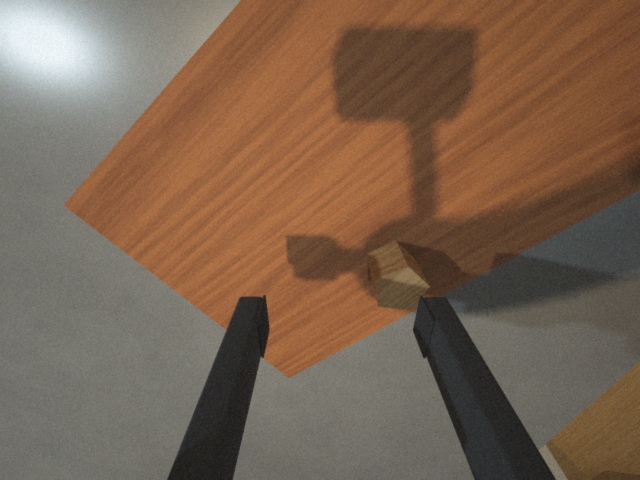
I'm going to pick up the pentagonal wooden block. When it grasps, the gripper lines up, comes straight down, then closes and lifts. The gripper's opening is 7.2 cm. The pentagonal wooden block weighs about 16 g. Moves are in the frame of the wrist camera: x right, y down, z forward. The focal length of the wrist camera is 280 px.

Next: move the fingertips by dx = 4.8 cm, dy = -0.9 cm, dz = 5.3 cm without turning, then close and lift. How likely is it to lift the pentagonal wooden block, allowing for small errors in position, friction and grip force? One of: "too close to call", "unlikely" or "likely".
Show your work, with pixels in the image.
Open fingertips: (353, 279) and (459, 279)
Their height above the table: 1.8 cm
Way in: clear.
The fingers overlap it by 1.4 cm from their tips.
Width at the pads: 3.3 cm
Once gripped, the pads press on it head-on.
Weight: about 16 g
Center of mass: (394, 275), 0.1 cm horizontally from the middle of where it's gripped
The pads can hold that.
Answer: likely
